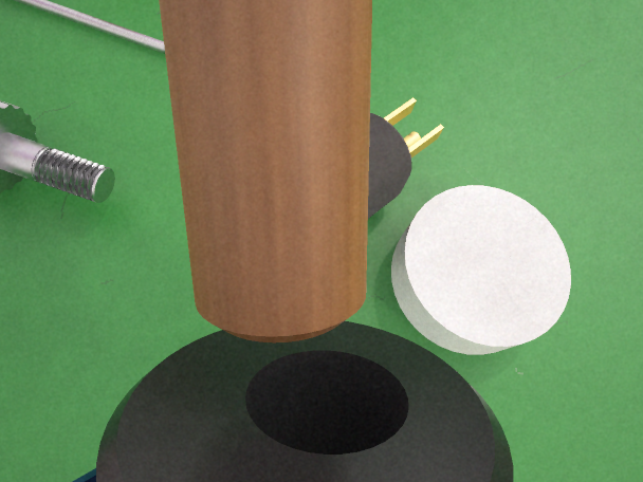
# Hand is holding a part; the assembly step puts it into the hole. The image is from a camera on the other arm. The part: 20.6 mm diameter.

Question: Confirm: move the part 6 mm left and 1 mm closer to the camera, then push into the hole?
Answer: Not yet. That move goes the wrong way. Tilt the part's rear end 2.8° right, pivoting on its tip. Move the part 6 mm right and 1 mm closer to the camera. Then guide it straight in.
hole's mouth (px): [326, 394]
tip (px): [282, 306]
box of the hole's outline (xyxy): [245, 350, 408, 454]
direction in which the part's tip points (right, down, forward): [0.02, 0.94, 0.35]
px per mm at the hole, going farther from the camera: 4.8
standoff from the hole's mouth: 12 mm
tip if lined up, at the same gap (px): [330, 310]
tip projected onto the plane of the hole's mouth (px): [281, 389]
